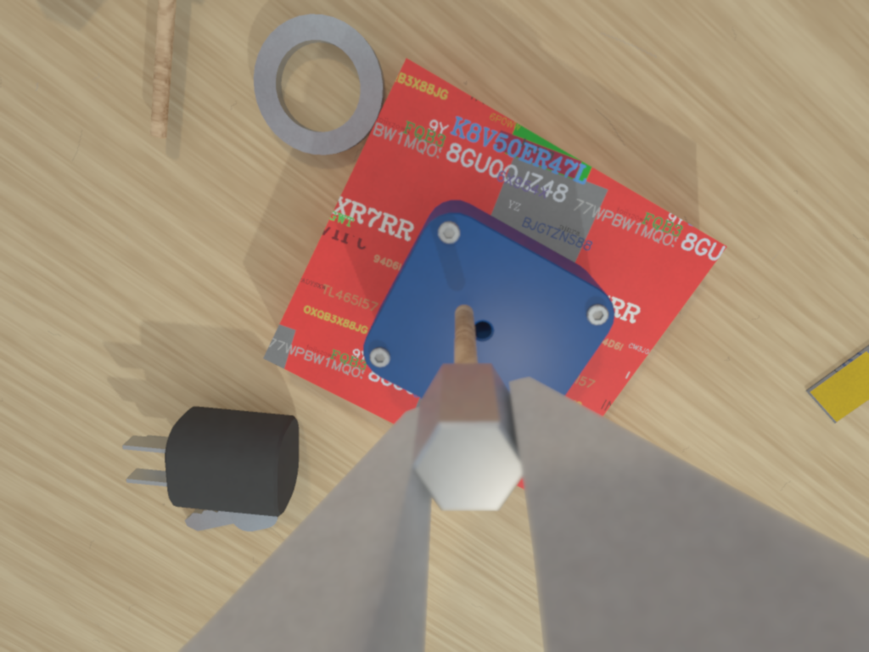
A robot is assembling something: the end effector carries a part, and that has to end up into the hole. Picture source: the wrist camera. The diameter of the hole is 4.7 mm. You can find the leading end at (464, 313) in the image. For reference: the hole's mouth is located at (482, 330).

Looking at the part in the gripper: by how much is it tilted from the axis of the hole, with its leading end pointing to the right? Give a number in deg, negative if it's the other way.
-1
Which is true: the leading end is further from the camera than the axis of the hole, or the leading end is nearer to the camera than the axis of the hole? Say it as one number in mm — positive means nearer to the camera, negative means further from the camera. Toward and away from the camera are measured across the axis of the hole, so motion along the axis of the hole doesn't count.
6
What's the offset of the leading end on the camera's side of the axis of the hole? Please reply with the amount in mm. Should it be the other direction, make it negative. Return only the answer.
6
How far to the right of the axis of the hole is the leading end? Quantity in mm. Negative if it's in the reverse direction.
-4
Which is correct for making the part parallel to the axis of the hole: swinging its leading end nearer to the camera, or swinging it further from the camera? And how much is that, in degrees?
0°
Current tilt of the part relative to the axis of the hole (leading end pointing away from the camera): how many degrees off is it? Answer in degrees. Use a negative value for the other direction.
0
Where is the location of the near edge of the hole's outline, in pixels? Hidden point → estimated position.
(482, 321)
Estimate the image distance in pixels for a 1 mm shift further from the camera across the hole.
3.8
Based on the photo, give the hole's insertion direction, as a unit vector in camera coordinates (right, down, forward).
[0.05, -0.33, 0.94]
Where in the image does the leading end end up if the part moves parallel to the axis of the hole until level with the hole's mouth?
(464, 307)
